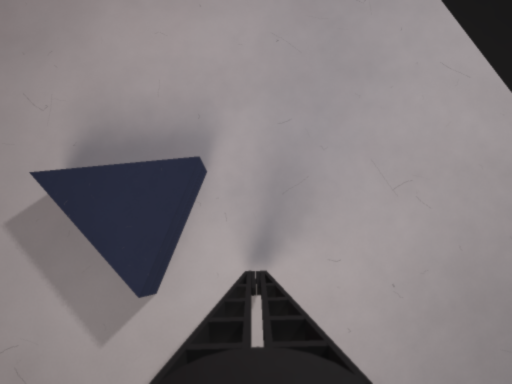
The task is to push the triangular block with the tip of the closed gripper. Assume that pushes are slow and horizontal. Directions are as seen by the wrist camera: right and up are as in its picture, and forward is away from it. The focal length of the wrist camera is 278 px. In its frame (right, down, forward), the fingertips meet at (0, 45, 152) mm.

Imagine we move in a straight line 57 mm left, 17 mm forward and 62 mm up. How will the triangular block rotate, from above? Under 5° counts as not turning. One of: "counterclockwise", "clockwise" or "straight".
counterclockwise
